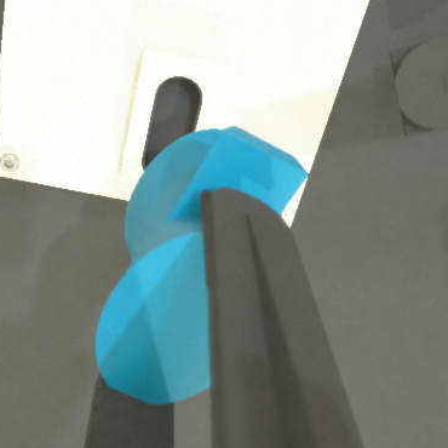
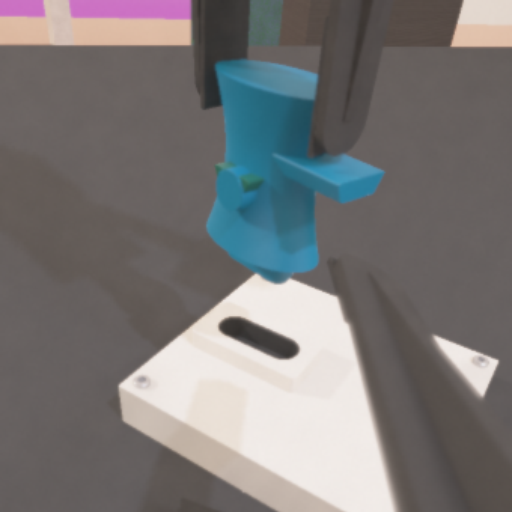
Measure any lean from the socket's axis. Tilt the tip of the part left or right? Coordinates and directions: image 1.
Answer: Left
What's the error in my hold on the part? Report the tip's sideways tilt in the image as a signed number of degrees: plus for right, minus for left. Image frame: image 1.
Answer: 2.5°
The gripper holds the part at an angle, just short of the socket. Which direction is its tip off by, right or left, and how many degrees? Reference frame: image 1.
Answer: Right, 2.5 degrees
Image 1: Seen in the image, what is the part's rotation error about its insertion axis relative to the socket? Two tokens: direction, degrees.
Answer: clockwise 16.1
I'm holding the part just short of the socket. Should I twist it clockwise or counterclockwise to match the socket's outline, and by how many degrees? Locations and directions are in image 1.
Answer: Counterclockwise, 16.1 degrees.
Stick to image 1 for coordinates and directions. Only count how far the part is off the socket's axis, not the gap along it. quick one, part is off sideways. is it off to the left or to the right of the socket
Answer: to the right
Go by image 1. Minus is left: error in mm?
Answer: 5.2 mm
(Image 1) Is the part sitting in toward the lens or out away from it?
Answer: out
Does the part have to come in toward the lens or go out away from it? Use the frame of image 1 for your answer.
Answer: in
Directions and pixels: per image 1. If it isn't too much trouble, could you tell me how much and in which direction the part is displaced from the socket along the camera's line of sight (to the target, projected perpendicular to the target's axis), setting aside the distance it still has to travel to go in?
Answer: 1.1 mm away from the camera
